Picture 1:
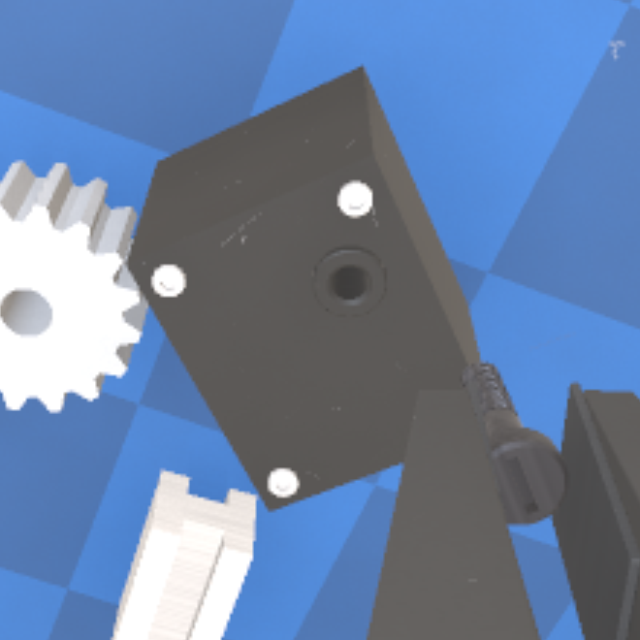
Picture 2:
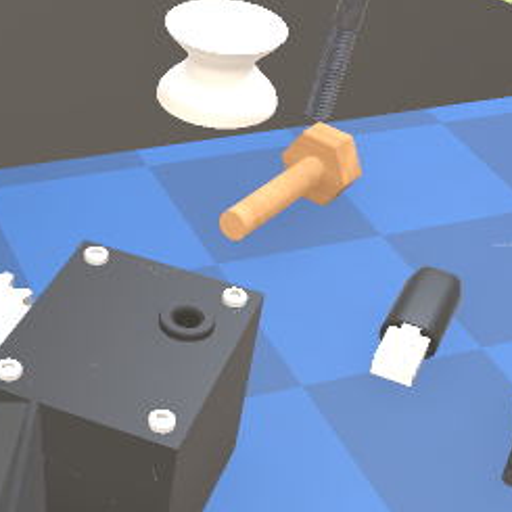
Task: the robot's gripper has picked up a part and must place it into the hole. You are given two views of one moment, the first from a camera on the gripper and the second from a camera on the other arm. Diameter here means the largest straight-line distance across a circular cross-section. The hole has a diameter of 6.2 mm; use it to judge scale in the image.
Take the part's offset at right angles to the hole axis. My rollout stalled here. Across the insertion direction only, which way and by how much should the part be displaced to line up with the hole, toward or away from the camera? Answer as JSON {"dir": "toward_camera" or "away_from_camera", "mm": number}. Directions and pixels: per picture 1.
{"dir": "away_from_camera", "mm": 8.6}
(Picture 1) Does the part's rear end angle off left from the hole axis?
No
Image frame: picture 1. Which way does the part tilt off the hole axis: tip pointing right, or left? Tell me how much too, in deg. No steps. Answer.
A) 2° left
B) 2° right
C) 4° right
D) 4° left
A
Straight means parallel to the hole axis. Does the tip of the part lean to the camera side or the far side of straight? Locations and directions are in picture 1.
It leans to the far side, by 11°.
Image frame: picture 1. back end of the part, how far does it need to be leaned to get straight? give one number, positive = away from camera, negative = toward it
+11°
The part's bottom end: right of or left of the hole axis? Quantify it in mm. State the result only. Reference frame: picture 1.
16.7 mm right
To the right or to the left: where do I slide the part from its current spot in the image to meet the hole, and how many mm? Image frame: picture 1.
To the left, 16.7 mm
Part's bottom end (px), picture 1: (480, 379)
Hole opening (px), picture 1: (349, 285)
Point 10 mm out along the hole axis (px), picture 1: (351, 311)
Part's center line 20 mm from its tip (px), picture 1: (502, 436)
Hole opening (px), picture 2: (187, 316)
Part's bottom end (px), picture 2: (315, 117)
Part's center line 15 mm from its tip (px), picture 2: (341, 38)
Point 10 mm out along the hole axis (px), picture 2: (192, 280)
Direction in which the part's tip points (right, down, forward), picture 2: [-0.20, 0.78, 0.60]
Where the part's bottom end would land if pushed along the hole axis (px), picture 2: (272, 331)
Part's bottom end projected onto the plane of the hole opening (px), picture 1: (444, 221)
